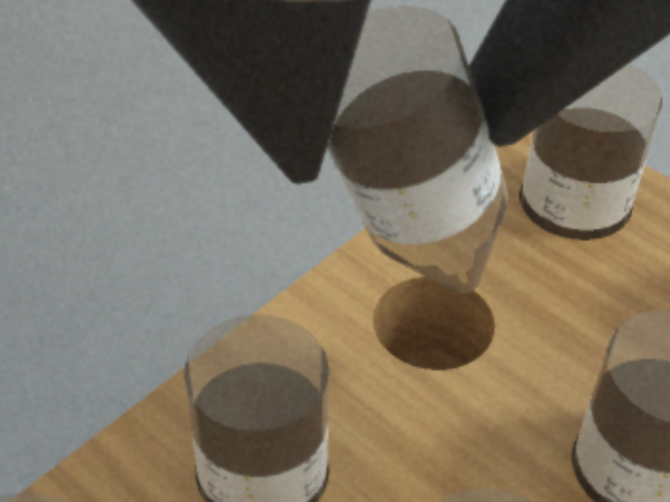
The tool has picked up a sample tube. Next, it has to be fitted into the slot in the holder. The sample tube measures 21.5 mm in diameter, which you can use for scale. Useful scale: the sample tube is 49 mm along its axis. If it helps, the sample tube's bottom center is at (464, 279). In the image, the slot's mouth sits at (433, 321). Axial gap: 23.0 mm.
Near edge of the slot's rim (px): (426, 369)
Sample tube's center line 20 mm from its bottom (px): (434, 204)
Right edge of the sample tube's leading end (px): (481, 279)
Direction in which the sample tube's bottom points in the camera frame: [0.36, 0.56, 0.75]
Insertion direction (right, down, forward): [0.03, 0.66, 0.75]
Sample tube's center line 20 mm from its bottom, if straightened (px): (478, 190)
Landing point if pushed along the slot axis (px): (451, 365)
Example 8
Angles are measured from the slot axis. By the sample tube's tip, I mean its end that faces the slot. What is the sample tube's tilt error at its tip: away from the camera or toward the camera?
The tip is off by 8.6° away from the camera.
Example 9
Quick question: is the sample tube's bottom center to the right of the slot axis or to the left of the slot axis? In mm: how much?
4 mm right
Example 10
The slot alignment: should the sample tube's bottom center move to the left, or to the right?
Left
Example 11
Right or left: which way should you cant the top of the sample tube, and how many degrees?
Right, 17.8 degrees
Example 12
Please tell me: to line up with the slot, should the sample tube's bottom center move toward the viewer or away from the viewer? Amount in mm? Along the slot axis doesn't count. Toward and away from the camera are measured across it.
9 mm away
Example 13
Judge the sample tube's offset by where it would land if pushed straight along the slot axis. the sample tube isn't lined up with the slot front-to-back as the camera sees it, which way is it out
forward, toward the camera
